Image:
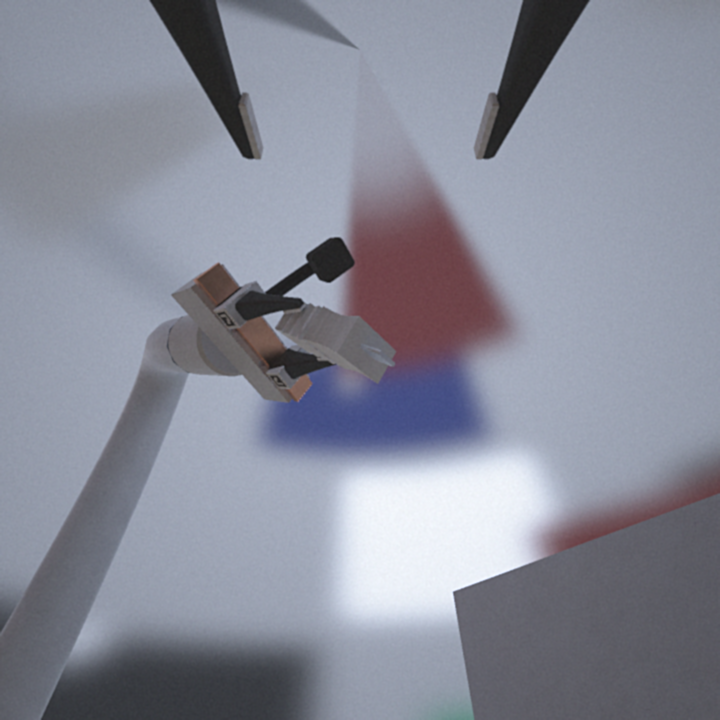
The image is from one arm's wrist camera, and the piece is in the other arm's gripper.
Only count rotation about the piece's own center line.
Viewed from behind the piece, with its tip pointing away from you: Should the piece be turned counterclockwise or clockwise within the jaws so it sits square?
counterclockwise
